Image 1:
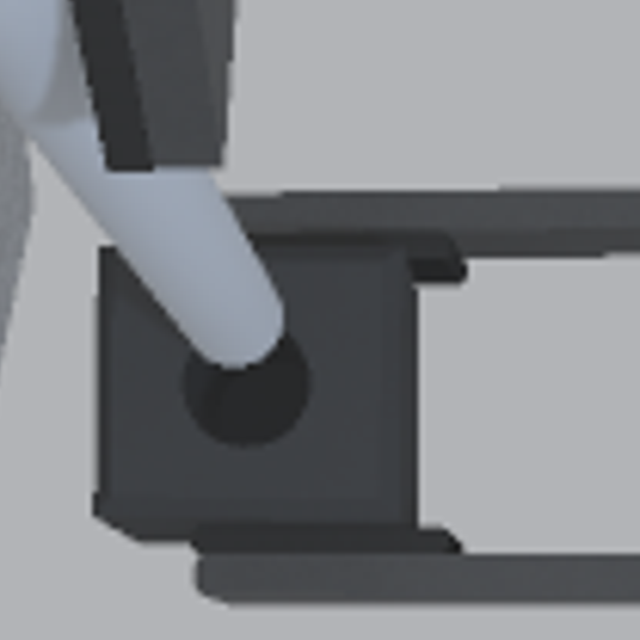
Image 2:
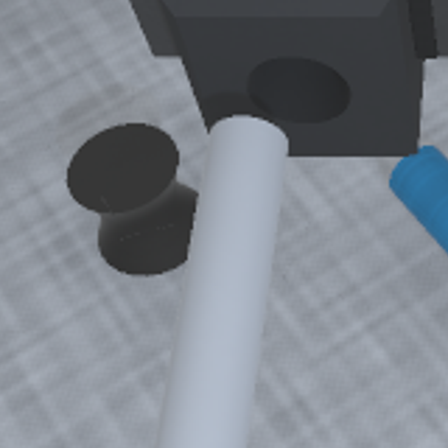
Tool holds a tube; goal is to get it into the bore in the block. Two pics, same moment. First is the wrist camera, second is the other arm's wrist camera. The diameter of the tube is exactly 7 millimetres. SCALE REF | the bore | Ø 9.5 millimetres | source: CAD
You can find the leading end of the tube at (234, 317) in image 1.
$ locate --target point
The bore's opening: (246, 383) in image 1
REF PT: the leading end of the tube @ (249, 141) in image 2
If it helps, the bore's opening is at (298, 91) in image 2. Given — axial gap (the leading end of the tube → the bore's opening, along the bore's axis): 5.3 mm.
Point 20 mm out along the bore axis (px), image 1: (211, 340)
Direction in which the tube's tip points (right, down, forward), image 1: [0.06, 0.04, 1.00]
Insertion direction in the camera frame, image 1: [0.07, 0.04, 1.00]
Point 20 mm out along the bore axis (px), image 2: (273, 281)
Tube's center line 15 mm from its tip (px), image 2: (226, 285)
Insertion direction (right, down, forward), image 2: [0.04, -0.87, 0.50]
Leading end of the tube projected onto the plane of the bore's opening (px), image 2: (256, 93)
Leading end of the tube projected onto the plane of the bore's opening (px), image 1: (243, 329)
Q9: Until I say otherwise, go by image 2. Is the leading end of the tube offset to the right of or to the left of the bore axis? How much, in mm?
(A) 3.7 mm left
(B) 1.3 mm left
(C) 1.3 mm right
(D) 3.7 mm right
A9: A
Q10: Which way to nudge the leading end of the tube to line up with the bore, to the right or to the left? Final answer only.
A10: Right
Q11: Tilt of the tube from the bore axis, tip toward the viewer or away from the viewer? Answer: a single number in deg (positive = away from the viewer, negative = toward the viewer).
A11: 0
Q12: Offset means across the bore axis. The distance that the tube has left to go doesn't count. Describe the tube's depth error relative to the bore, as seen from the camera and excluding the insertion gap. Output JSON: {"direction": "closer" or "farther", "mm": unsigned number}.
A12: {"direction": "farther", "mm": 1.3}
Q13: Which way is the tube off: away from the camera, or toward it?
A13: away
